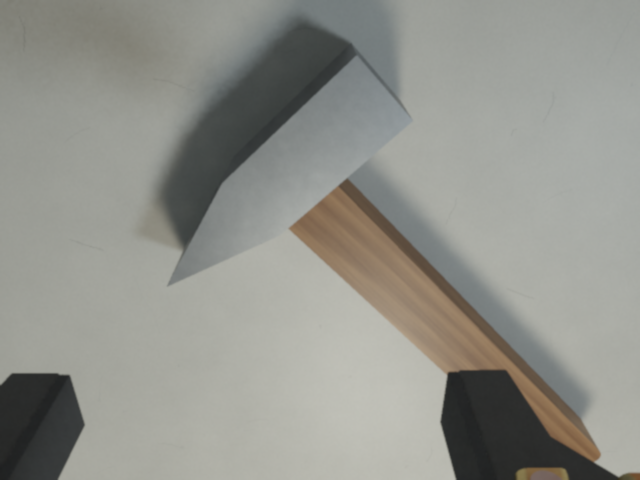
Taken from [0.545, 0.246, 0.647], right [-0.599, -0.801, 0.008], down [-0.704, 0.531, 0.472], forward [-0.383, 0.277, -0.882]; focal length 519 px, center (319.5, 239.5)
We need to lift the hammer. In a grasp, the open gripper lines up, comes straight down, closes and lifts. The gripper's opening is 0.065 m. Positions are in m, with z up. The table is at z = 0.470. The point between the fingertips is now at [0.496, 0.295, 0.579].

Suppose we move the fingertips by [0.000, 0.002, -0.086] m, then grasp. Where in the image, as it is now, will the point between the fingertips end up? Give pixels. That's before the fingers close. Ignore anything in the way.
[280, 206]

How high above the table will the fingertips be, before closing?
0.023 m

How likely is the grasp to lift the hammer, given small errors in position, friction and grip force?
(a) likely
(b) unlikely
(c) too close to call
a

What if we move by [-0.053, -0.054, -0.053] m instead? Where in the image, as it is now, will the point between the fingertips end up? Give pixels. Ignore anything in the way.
[549, 282]

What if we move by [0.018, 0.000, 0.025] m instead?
[150, 467]
